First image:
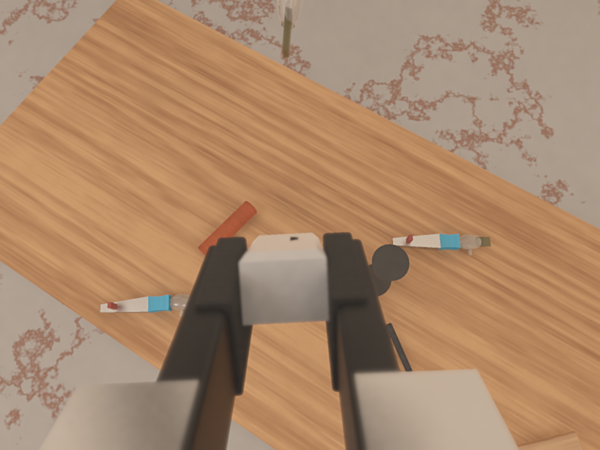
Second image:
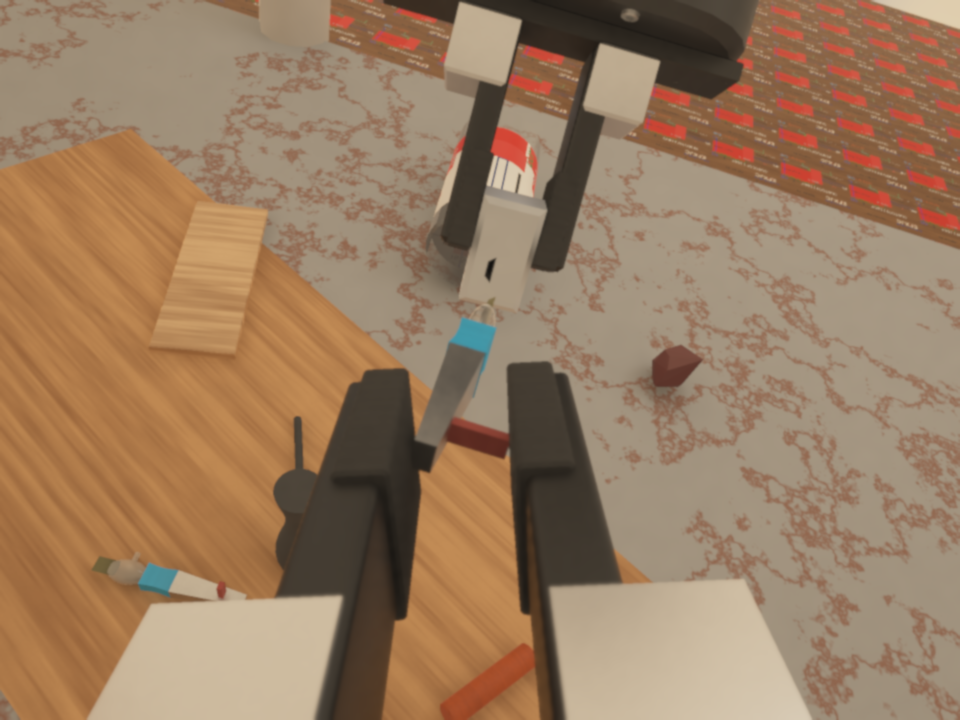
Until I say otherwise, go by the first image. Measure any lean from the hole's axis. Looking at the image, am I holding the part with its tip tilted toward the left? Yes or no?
Yes
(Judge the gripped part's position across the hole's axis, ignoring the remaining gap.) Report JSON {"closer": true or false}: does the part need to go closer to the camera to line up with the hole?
{"closer": false}
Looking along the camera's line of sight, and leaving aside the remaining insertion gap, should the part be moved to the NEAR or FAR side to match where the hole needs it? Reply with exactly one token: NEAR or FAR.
FAR
